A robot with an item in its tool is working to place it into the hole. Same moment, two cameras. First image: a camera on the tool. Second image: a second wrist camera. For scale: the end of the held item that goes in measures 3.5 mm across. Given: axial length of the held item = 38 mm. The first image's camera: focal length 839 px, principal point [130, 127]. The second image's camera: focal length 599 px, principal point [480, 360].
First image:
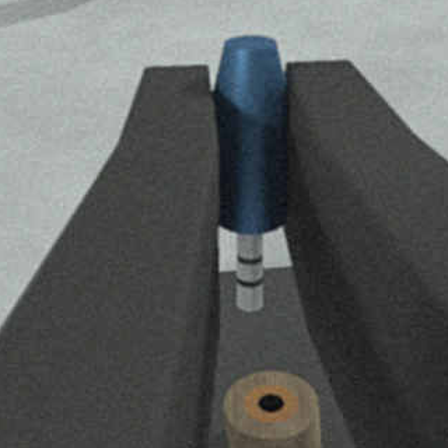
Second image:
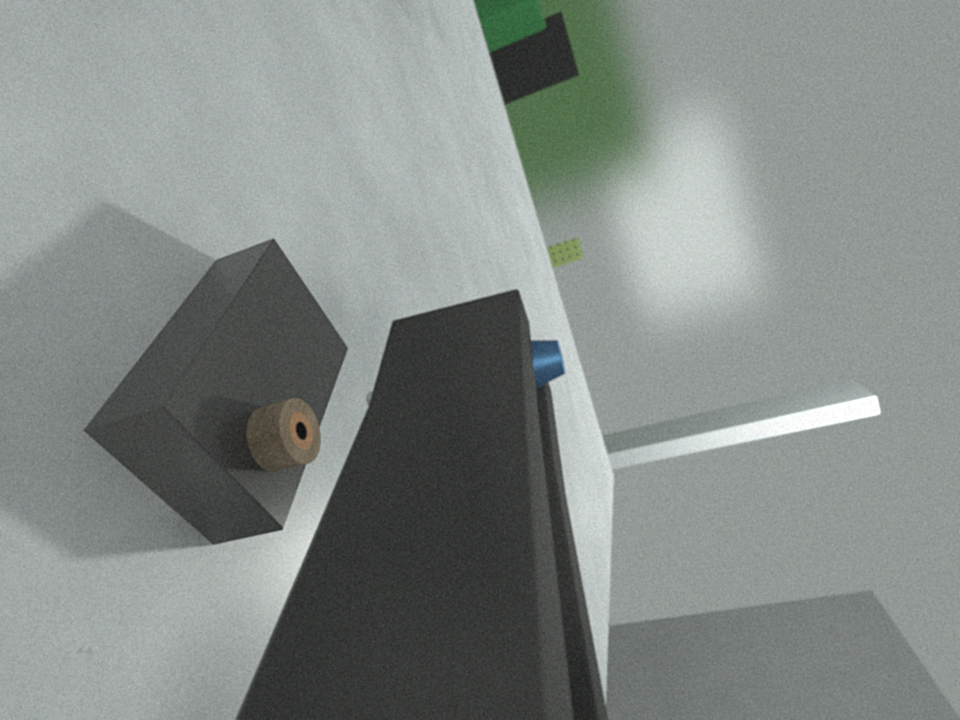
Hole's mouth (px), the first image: [270, 403]
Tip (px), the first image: [249, 307]
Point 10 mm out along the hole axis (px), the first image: [266, 347]
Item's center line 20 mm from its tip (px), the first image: [249, 174]
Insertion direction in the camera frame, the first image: [0.14, 0.90, 0.41]
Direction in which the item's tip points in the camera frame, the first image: [0.05, 0.92, 0.38]
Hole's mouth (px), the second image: [301, 430]
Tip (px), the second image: [369, 401]
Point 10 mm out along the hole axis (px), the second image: [344, 419]
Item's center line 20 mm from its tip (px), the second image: [468, 378]
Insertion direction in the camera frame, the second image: [-0.93, 0.26, 0.28]
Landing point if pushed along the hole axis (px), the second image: [298, 420]
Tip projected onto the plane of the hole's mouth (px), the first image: [258, 397]
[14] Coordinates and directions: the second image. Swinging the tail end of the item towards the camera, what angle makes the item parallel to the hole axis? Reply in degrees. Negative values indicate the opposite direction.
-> 5
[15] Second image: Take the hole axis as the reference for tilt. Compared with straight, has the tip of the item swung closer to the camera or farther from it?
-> closer
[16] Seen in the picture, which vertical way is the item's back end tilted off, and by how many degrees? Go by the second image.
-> Down, 2°
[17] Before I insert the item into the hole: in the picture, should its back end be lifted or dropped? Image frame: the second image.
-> Lifted
